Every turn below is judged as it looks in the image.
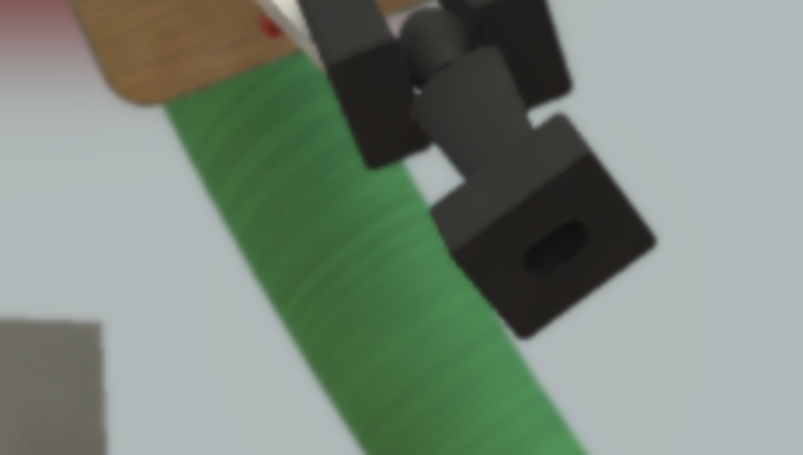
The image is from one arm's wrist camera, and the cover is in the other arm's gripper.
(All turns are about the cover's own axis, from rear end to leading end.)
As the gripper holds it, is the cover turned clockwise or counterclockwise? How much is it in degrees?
17° counterclockwise
